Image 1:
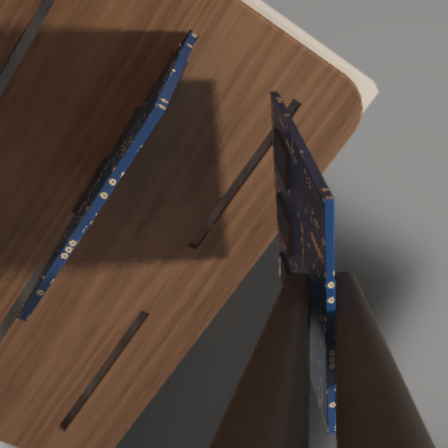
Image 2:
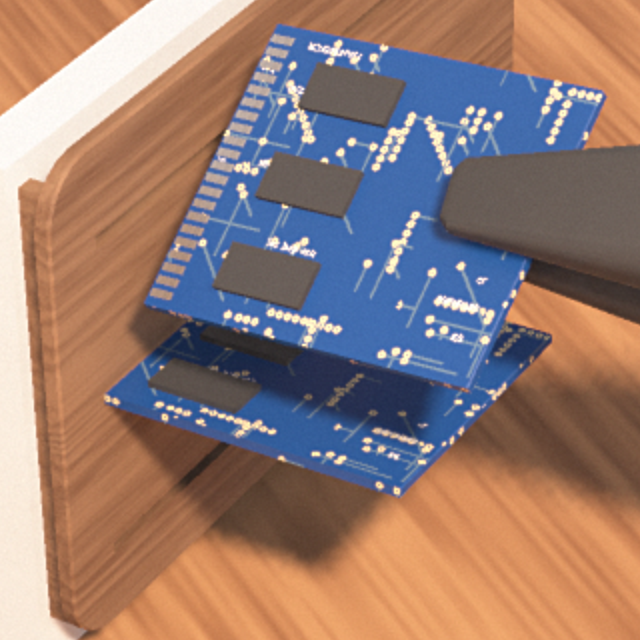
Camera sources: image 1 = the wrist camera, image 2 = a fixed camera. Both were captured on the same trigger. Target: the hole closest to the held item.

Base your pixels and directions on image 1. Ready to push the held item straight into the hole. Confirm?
Not yet. Swing the held item's back end 8 degrees left, pivoting on its leading end. Turn it 36 degrees clockwise, as seen from its back end. Shift the held item 0.0080 m left and 0.0017 m away from the camera. Then slide it straight in.
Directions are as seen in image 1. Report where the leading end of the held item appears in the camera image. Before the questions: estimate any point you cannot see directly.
[278, 188]
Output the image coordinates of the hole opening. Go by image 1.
[242, 177]
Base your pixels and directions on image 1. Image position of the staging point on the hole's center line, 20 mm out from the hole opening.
[238, 217]
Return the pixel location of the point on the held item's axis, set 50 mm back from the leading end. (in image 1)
[326, 315]
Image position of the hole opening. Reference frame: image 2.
[183, 170]
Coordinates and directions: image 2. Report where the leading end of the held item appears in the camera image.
[212, 165]
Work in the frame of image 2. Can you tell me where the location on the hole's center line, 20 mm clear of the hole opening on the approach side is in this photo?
[305, 206]
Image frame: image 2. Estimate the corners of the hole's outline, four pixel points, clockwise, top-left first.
[95, 236], [265, 95], [265, 109], [96, 250]
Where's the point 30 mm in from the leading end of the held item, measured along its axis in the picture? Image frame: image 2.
[391, 206]
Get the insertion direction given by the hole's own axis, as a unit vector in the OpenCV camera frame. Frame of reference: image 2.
[-0.87, -0.30, 0.40]
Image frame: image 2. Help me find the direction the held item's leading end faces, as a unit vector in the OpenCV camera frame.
[-0.81, -0.26, 0.53]
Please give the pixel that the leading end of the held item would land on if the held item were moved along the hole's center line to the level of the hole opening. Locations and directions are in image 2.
[160, 150]
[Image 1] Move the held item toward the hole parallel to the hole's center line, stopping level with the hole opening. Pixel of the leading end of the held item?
[278, 172]
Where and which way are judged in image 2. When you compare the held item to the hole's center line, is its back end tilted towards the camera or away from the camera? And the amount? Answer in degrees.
towards, 8 degrees
